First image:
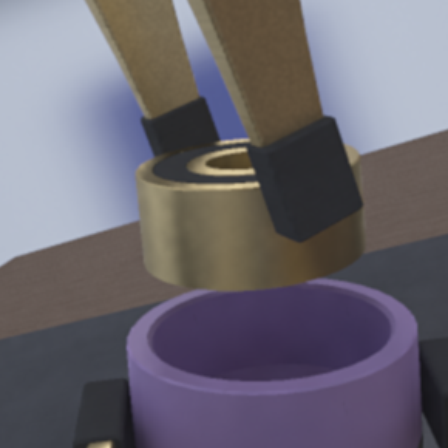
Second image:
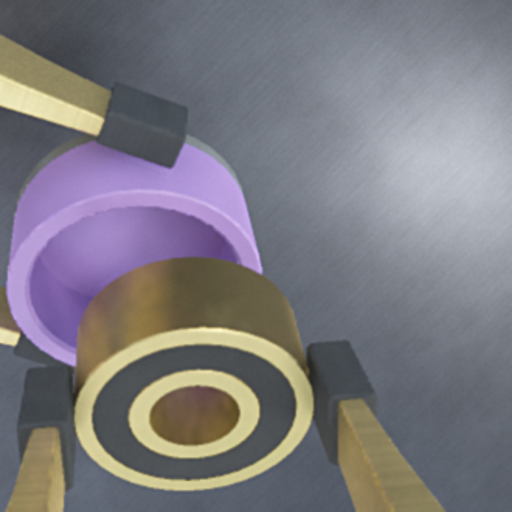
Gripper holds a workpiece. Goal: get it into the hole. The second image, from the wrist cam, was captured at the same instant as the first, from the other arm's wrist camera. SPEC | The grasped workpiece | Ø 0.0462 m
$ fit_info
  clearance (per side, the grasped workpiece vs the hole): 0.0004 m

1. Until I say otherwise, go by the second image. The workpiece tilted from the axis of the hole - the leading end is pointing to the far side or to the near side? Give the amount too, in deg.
1.7° to the far side

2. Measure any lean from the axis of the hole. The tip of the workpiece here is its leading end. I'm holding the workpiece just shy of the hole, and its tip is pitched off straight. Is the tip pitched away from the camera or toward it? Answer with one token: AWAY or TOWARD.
AWAY

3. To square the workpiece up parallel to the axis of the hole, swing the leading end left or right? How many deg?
1.3° left

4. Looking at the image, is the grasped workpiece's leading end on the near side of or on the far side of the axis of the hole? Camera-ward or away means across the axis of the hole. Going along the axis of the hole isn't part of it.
far side
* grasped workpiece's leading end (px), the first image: (254, 248)
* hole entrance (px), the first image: (270, 324)
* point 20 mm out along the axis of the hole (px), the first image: (263, 225)
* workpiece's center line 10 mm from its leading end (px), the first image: (250, 201)
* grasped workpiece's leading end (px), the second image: (186, 339)
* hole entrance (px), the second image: (135, 291)
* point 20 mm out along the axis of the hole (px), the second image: (140, 364)
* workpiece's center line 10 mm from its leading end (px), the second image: (190, 378)
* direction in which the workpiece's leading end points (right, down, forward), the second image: [-0.05, -0.50, 0.87]
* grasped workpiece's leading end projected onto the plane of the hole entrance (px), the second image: (181, 295)
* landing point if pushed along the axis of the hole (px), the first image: (258, 306)

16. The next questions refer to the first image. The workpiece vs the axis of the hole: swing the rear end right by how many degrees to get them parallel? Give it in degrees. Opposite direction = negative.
+0.9

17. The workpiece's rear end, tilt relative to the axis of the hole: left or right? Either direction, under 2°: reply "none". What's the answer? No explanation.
none
